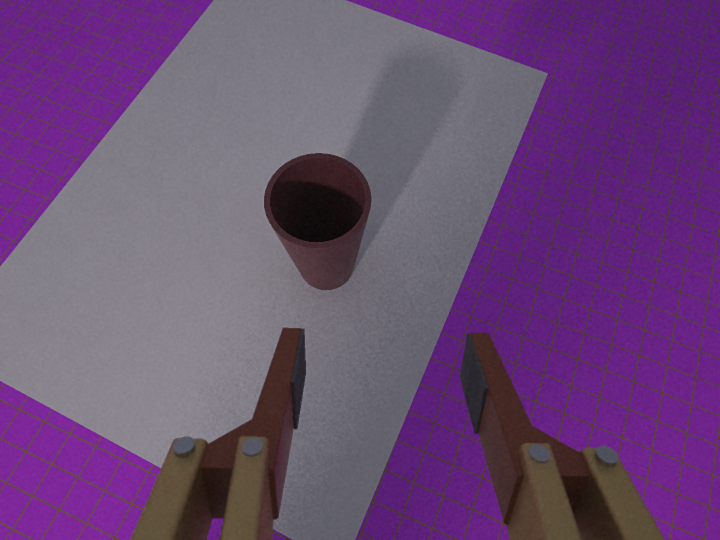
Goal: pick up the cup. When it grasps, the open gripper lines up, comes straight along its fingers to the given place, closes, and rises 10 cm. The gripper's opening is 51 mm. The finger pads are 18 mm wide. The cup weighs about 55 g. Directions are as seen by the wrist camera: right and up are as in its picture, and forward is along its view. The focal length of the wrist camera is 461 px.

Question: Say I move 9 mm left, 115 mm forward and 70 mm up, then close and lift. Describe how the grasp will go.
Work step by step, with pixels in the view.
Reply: Open fingertips: (313, 193) and (402, 196)
Their height above the table: 104 mm
Way in: clear.
The fingers overlap it by 10 mm from their tips.
Width at the pads: 6 mm
Once gripped, the pads press on it about 15° from head-on.
Weight: about 55 g
Center of mass: (323, 237)
The pads can hold that.
Answer: It's held firmly, and lifts cleanly.

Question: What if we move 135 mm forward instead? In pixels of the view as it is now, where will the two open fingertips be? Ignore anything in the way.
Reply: (331, 312) and (414, 314)

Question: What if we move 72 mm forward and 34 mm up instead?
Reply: (323, 253) and (429, 256)

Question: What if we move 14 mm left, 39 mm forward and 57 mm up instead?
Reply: (283, 194) and (408, 198)

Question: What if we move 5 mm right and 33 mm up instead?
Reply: (321, 247) and (479, 252)
